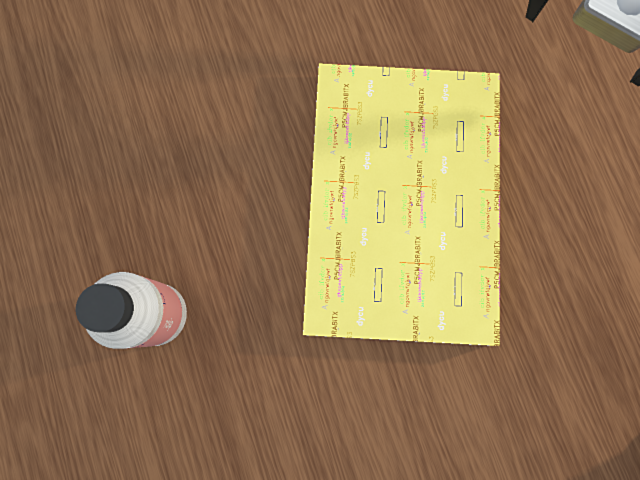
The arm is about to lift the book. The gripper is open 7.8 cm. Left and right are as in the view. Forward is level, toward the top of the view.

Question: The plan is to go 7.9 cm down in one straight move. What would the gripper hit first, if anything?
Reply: The table
